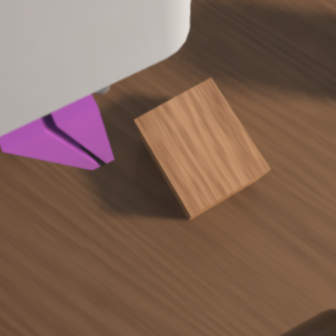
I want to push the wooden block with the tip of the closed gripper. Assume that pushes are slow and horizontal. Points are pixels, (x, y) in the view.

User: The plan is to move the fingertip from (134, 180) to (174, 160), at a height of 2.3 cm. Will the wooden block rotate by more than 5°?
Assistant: No
